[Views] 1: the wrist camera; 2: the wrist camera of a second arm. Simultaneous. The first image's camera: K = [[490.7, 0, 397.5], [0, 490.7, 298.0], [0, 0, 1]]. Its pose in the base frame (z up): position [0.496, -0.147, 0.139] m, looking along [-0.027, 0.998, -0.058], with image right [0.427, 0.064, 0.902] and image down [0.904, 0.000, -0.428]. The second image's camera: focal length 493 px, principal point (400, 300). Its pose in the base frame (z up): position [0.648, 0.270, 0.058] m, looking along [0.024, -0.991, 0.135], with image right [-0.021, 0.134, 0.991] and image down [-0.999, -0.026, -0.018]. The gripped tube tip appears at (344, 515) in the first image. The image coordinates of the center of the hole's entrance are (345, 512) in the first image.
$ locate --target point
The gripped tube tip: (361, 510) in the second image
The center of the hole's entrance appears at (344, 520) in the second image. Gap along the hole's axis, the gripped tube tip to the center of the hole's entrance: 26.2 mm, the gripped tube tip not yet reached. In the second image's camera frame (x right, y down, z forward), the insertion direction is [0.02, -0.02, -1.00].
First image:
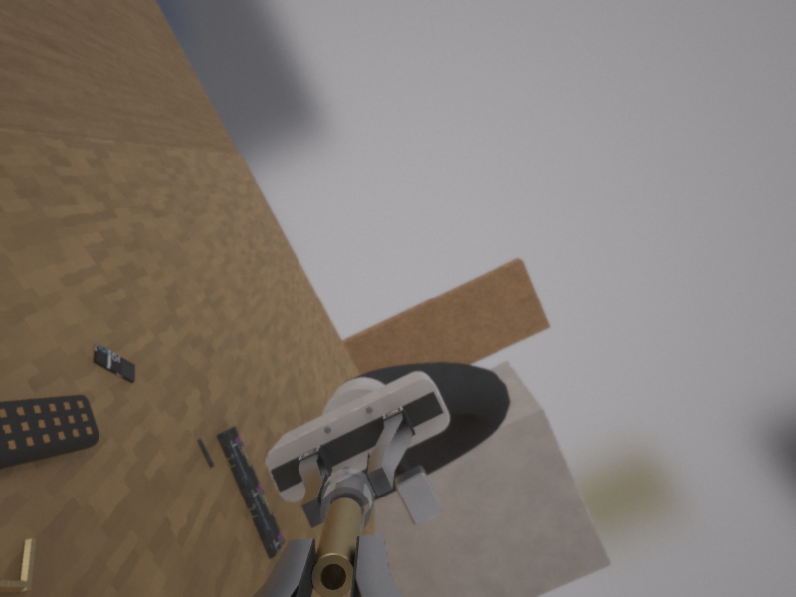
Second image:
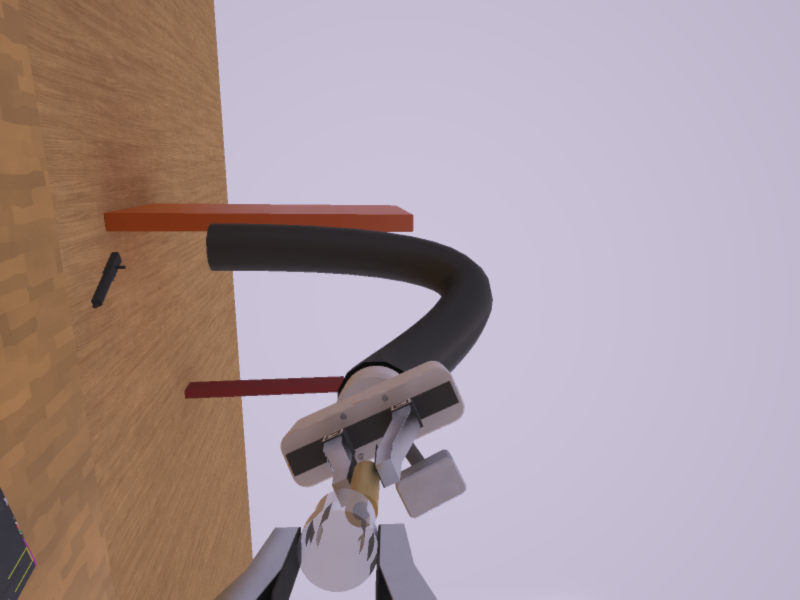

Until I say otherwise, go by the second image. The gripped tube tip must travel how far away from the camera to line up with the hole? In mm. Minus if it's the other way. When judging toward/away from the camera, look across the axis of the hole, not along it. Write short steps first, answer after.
The second image: leading end at (361, 510), hole at (344, 520)
The first image: leading end at (344, 515), hole at (345, 512)
Let g be the gap along the axis, d the offset away from the second image's camera, and s the offset to the right in the second image
s ≈ 6.2 mm
In the second image it looks 5.0 mm out along the axis: 0.39 g - 0.92 d + 0.04 s = 5.0
In the first image it looks -0.1 mm across the axis (right is positive): -0.72 d + 0.69 s = -0.1
Solving: g = 26.5 mm, d = 6.1 mm
Answer: -6.1
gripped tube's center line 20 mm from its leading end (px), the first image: (340, 536)
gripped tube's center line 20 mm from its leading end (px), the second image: (363, 493)
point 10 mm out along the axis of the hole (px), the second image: (346, 509)
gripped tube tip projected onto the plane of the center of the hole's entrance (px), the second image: (357, 538)
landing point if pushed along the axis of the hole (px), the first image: (348, 493)
